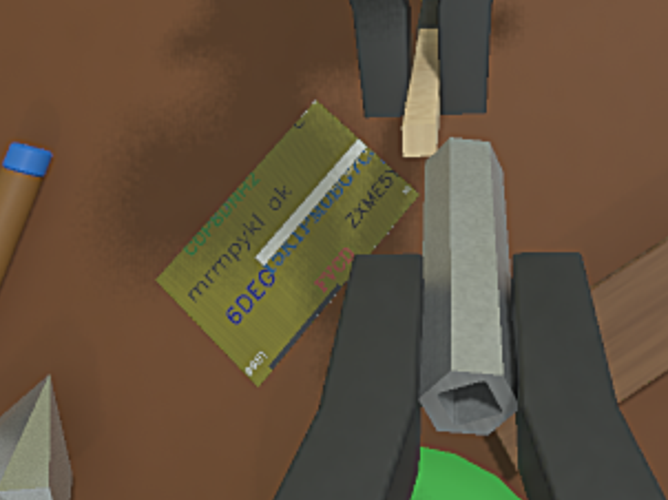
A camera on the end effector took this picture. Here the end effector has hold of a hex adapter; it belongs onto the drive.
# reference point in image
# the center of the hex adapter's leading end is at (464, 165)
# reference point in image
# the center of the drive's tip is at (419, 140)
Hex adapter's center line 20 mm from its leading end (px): (466, 255)
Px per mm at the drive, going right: 5.3
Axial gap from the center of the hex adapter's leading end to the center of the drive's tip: 19.7 mm
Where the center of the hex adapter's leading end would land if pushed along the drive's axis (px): (464, 121)
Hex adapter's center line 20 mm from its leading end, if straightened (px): (463, 220)
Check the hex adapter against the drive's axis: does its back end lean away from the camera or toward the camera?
Away
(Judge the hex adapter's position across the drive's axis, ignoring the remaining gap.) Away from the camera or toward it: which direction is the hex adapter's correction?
Away from the camera.
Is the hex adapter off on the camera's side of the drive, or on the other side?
the camera's side
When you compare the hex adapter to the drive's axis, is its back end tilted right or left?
Right
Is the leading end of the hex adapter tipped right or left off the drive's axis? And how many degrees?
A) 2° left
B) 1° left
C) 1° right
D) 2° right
A
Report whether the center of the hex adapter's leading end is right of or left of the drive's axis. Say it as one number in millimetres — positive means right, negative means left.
8.3
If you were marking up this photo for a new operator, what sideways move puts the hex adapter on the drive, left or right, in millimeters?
Left, 8.3 mm
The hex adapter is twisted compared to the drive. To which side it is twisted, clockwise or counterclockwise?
Counterclockwise
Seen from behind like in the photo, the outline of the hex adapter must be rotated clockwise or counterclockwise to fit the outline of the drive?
clockwise
